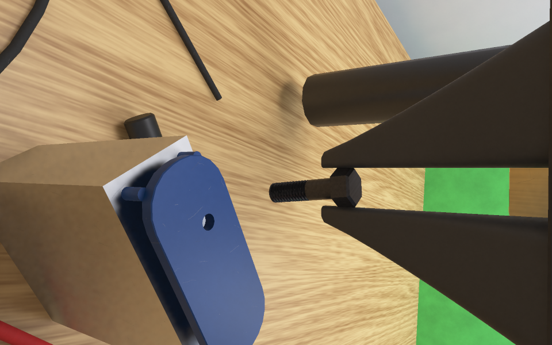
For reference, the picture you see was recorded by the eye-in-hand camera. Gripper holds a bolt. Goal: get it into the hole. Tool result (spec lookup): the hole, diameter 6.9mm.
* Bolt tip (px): x=274, y=192
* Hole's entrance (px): x=208, y=222
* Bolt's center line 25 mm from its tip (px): x=353, y=186
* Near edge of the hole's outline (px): x=202, y=221
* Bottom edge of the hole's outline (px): x=207, y=230
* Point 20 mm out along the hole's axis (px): x=247, y=226
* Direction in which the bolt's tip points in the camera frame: [-0.83, 0.09, 0.55]
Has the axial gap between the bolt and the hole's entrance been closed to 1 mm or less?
No
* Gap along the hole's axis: 47 mm
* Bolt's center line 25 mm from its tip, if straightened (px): x=353, y=195
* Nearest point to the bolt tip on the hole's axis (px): x=309, y=232
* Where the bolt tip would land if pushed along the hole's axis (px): x=167, y=188
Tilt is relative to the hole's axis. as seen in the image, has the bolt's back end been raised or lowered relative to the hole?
it's been raised.
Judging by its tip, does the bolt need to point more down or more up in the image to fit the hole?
up
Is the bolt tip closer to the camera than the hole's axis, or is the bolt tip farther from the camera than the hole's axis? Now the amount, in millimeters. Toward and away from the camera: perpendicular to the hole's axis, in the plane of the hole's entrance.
Closer, 23 mm
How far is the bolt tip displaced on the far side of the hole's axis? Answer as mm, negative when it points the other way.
-23
